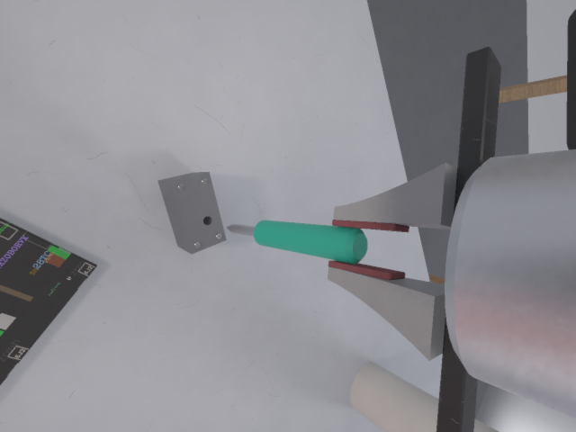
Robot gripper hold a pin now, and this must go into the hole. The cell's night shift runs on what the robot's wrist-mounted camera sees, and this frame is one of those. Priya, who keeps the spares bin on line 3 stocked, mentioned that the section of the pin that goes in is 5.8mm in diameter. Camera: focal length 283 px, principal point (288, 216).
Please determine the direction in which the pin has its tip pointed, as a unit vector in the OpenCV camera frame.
[-0.66, -0.04, 0.75]
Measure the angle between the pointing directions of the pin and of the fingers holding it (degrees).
0 degrees
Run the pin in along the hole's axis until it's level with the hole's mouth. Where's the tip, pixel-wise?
(209, 222)
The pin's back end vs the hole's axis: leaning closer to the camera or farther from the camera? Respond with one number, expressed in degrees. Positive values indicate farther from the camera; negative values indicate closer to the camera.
+1
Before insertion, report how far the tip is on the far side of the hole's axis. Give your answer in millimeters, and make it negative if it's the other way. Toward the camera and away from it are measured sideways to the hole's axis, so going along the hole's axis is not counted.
+1.5
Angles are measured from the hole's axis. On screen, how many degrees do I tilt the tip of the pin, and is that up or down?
4°, up
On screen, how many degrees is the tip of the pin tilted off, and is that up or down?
4°, down
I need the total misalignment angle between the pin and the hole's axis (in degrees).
4 degrees
